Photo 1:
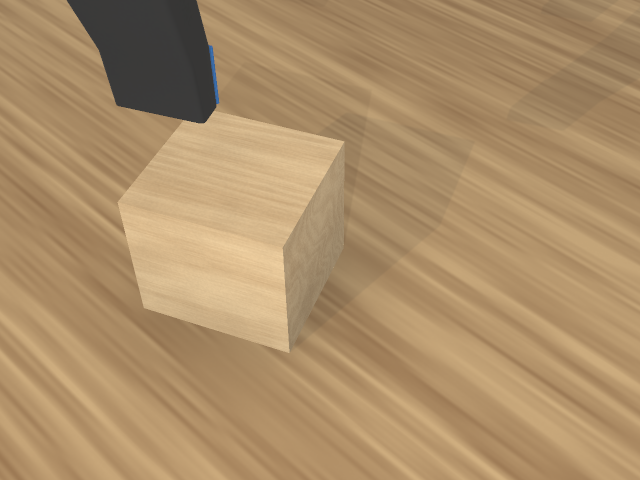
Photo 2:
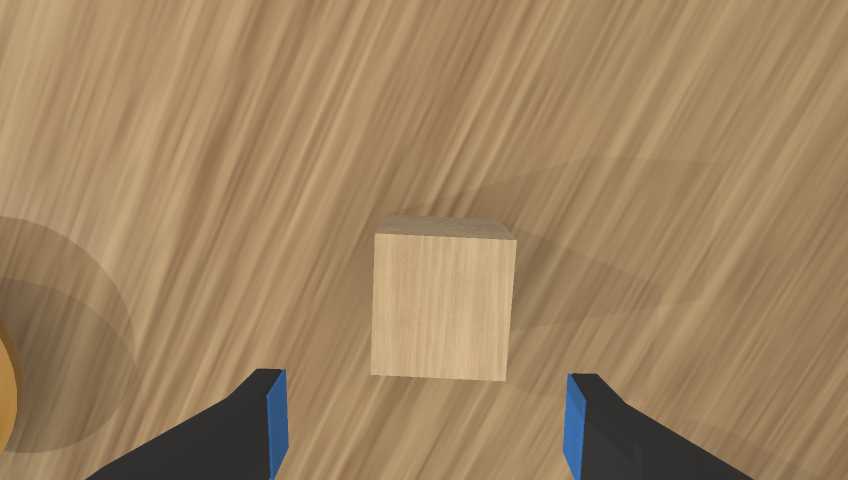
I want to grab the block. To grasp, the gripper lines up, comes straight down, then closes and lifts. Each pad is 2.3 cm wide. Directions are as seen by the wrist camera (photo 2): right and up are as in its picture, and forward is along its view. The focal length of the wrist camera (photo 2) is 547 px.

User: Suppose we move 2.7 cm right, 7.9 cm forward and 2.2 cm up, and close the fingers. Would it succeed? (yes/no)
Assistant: no

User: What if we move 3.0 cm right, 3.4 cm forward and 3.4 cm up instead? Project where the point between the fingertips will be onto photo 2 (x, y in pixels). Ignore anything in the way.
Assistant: (517, 275)

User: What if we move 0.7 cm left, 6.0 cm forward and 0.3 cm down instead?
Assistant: (405, 369)

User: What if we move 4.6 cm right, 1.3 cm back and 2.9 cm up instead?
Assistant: (615, 309)

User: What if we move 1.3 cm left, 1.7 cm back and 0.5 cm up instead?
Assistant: (372, 411)
